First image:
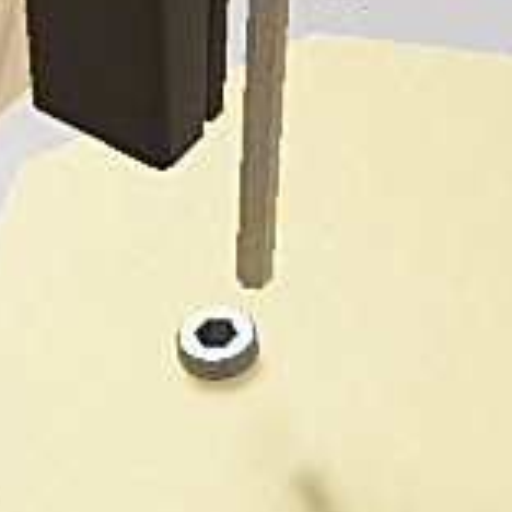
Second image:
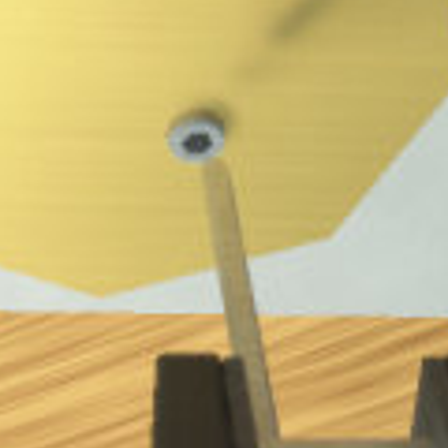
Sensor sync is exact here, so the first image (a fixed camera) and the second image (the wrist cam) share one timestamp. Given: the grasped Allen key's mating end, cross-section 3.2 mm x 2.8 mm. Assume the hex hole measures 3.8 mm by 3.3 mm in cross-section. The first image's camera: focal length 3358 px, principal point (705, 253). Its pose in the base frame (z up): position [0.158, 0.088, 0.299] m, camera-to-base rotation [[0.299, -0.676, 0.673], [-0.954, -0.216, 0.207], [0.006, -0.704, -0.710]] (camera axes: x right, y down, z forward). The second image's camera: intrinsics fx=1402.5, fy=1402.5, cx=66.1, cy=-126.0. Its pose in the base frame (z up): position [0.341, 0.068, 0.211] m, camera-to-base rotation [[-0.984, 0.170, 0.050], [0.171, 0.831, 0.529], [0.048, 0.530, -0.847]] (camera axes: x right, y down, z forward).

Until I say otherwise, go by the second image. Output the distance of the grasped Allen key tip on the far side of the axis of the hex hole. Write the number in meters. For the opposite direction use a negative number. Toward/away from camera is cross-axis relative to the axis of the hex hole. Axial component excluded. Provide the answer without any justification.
-0.0051
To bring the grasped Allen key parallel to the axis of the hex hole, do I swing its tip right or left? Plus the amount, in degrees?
1° left
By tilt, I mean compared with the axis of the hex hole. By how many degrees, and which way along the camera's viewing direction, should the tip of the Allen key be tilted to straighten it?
7° toward the camera
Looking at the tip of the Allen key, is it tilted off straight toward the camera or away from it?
Away
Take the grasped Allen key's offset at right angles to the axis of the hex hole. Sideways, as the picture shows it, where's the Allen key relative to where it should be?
Too far right
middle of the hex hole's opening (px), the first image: (216, 332)
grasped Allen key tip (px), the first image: (254, 278)
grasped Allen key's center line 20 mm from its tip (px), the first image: (262, 112)
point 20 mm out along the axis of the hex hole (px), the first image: (192, 168)
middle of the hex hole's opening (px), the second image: (198, 144)
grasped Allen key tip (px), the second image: (214, 168)
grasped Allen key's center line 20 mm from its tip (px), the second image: (236, 288)
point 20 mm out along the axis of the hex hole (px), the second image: (221, 269)
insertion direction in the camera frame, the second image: [-0.05, -0.53, 0.85]
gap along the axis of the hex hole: 0.0097 m
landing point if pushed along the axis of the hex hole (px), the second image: (203, 111)
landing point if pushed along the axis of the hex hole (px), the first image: (264, 356)
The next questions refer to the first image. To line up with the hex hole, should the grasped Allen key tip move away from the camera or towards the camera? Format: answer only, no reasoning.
away
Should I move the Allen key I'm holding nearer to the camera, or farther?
I should move it farther.
